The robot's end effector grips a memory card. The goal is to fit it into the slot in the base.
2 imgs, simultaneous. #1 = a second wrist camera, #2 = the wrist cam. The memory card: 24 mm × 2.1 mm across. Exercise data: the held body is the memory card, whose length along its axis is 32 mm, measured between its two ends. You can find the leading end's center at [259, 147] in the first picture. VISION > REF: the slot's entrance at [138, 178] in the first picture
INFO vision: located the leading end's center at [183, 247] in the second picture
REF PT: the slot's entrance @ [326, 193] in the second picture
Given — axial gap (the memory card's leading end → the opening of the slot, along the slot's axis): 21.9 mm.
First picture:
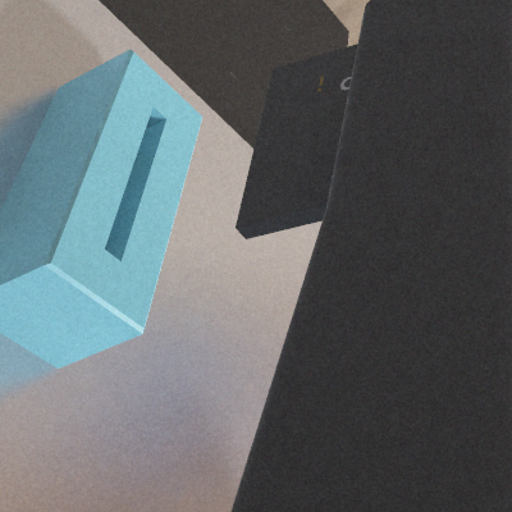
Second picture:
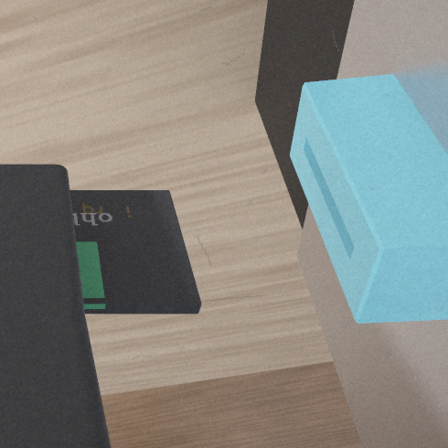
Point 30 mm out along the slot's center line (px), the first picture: [332, 85]
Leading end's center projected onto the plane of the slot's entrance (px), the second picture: [339, 237]
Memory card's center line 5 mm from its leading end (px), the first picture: [298, 137]
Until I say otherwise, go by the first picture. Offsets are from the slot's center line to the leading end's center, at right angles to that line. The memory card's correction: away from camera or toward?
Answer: Away from the camera.
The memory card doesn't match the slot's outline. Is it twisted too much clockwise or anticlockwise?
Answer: anticlockwise
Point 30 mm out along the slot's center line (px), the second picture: [124, 208]
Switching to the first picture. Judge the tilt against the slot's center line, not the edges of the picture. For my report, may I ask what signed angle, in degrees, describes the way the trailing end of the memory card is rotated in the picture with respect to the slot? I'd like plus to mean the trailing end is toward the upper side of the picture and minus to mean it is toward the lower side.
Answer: -9°
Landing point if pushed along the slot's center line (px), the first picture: [113, 215]
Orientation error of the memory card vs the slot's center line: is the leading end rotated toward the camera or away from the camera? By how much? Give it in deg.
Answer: Toward, 2°
